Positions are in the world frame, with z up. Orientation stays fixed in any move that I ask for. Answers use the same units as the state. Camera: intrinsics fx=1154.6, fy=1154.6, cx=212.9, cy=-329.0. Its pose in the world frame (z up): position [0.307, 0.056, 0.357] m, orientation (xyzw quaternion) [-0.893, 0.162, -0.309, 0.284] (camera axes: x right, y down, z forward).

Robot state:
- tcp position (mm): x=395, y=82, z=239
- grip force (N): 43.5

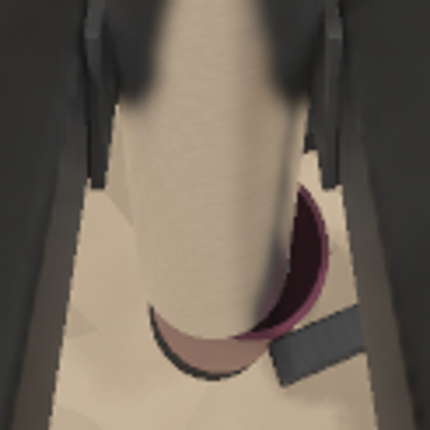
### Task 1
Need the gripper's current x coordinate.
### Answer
395 mm
